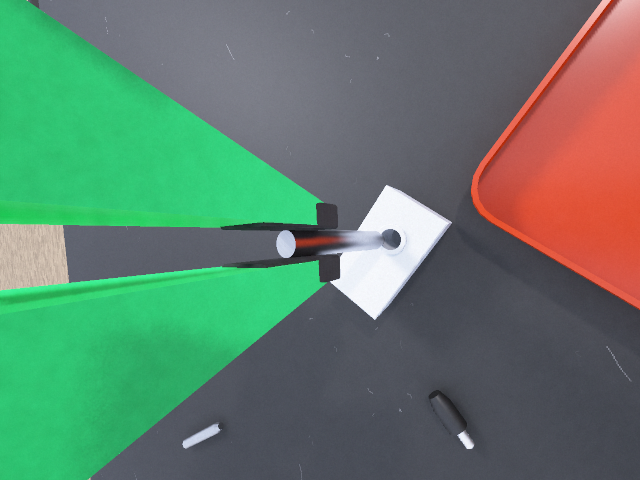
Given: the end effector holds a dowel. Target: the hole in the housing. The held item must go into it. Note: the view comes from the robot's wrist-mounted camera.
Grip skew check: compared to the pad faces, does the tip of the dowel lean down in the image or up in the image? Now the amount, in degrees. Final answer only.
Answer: 0°
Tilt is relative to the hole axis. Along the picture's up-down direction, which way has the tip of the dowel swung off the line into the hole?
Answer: Downward
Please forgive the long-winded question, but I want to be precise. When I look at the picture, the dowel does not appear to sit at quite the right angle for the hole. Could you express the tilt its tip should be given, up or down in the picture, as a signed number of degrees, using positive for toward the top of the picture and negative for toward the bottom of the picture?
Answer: +5°
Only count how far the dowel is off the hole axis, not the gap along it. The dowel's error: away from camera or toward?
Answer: Away from the camera.
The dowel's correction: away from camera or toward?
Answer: Toward the camera.
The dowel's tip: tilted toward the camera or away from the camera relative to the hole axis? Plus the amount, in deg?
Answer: toward, 11°
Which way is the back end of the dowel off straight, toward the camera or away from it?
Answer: Away from the camera, by 11°.
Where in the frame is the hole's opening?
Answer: (390, 239)
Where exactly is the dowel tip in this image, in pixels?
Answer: (379, 239)
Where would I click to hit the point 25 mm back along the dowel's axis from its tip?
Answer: (352, 241)
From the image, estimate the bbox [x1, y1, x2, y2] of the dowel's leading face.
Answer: [374, 234, 384, 245]
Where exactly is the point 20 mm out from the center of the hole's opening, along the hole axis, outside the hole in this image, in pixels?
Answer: (378, 242)
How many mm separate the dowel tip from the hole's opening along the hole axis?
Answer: Can't tell exactly when looking along the axis: about 0 to 6 mm. A side view would settle it.
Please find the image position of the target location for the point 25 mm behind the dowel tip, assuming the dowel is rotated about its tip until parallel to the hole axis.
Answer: (362, 243)
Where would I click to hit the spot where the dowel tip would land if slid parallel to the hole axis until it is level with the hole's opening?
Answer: (381, 239)
